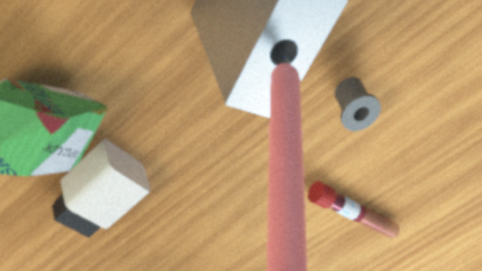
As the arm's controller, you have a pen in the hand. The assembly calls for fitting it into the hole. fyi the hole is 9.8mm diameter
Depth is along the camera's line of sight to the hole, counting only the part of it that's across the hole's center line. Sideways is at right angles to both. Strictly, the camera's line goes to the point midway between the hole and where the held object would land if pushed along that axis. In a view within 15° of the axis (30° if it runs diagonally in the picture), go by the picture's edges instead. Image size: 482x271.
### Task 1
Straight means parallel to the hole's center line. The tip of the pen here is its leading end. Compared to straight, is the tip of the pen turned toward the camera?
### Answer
No
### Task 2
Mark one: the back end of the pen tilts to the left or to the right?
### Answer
left
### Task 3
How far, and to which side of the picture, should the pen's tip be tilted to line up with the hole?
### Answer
11.5° to the left
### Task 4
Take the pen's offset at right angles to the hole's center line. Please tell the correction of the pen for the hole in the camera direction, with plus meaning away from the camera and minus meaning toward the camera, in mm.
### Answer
-1 mm
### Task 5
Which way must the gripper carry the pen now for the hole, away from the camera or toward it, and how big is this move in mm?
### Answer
Toward the camera, 1 mm.
